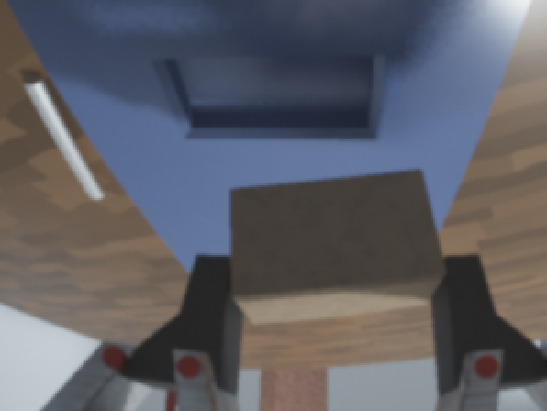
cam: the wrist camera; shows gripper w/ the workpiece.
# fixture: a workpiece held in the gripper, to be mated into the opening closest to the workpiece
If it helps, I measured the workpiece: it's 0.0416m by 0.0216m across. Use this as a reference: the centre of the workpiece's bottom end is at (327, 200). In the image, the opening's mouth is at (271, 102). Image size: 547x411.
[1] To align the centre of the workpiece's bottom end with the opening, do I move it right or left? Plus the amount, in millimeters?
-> left, 14.0 mm
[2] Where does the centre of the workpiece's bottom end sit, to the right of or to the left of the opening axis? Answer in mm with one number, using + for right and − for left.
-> 14.0
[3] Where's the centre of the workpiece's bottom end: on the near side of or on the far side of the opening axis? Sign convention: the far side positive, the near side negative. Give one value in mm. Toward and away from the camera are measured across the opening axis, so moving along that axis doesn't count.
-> 13.1
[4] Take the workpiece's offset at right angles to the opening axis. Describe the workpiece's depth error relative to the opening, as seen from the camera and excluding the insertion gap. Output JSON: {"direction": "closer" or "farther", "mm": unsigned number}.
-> {"direction": "farther", "mm": 13.1}
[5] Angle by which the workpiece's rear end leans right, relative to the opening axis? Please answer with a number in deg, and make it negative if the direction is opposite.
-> 7
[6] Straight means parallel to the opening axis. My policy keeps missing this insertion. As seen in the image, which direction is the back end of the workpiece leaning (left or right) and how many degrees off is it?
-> Right, 7 degrees
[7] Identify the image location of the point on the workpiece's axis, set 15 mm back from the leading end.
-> (334, 260)
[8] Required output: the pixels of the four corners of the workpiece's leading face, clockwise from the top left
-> (234, 187), (417, 169), (406, 208), (248, 225)
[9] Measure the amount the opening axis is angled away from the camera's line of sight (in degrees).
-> 51°
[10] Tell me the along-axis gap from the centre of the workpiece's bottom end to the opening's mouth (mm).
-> 17.5 mm
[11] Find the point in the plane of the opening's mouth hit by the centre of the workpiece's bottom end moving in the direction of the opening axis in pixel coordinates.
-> (328, 138)
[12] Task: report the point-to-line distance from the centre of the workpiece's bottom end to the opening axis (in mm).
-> 19.2 mm
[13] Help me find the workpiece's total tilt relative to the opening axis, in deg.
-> 7°
